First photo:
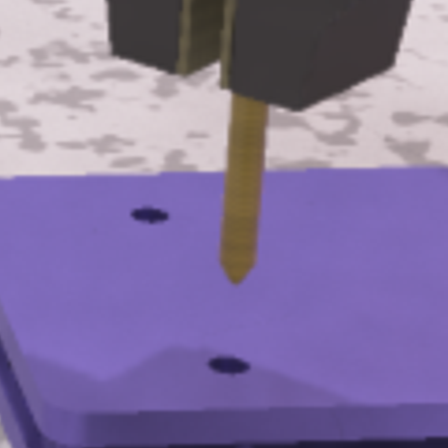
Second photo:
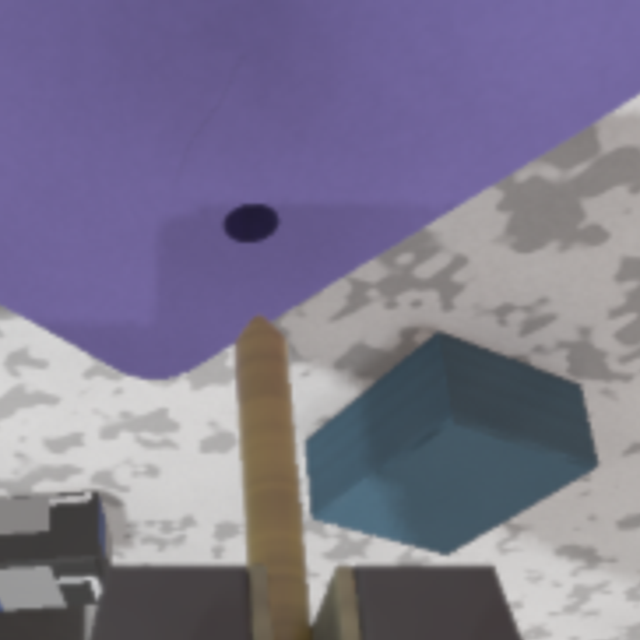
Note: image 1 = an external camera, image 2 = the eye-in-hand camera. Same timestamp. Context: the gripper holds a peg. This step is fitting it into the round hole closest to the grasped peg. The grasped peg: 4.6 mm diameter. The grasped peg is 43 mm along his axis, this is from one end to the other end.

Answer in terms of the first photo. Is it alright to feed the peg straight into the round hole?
Yes. It's lined up and straight, so guide it straight in.

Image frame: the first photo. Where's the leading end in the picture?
(235, 282)

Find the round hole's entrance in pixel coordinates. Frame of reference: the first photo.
(228, 365)

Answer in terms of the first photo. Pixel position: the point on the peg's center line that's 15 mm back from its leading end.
(244, 166)

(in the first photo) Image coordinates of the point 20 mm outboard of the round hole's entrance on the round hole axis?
(241, 212)

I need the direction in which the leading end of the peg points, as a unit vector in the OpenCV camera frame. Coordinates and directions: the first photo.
[0.00, 0.91, 0.42]

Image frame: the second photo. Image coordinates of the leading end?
(258, 320)

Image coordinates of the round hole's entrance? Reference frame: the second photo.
(251, 223)

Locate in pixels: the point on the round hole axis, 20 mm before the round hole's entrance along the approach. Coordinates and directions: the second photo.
(264, 408)

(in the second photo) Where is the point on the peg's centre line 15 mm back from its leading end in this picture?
(269, 469)

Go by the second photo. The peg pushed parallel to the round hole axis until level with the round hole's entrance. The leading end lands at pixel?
(251, 223)

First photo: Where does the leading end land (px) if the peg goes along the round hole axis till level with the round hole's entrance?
(228, 365)

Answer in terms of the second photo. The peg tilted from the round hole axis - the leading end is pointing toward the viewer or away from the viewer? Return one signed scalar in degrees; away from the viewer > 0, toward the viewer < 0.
0.0
